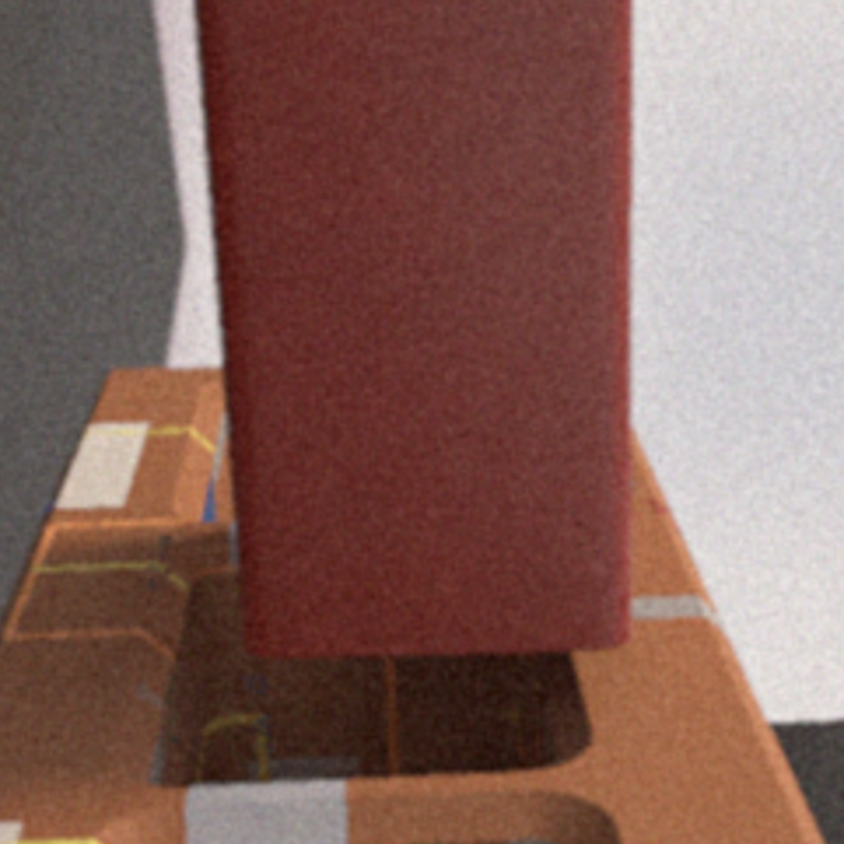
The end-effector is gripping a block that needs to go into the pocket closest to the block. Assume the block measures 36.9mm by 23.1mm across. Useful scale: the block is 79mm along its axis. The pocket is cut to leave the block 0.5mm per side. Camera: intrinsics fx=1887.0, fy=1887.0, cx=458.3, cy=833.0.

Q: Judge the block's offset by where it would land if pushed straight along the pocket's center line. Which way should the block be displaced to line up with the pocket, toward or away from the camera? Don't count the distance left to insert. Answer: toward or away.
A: toward
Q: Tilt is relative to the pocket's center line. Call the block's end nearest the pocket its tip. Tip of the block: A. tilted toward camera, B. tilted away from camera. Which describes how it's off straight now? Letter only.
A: A
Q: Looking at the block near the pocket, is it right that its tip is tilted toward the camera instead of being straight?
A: Yes
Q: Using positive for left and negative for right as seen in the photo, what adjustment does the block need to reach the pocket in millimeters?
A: +6.2 mm
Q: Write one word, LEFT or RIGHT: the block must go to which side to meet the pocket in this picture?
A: LEFT
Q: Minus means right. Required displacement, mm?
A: 6.2 mm
